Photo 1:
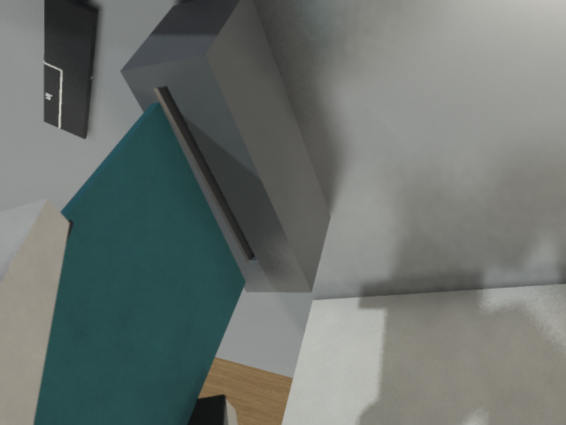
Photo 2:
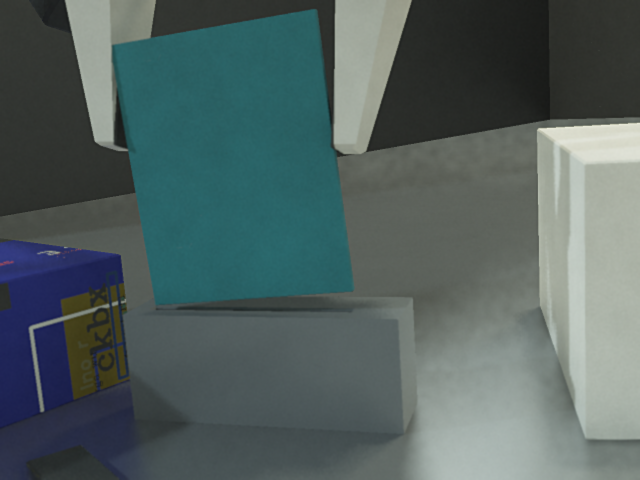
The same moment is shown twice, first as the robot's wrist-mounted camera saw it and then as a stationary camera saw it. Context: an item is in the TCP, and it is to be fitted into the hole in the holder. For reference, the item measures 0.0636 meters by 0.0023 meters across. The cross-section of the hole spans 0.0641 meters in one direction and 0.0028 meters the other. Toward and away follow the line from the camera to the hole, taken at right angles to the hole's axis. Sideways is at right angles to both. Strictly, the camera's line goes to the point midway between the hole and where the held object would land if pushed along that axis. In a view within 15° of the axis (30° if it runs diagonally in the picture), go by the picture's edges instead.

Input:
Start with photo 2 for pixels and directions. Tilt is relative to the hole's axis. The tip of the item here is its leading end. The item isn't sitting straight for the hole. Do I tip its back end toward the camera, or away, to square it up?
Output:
Toward
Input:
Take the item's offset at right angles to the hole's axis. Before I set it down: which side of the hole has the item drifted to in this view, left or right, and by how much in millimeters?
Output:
Right, 1.1 millimeters
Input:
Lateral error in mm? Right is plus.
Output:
1.1 mm
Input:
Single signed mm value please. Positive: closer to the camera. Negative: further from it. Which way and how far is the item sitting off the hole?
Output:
2.7
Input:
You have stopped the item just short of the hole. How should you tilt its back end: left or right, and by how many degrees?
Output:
Right, 3.9°
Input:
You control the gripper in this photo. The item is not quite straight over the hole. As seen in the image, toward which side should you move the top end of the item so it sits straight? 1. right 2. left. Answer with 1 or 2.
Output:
1
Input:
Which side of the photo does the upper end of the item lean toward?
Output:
The left.
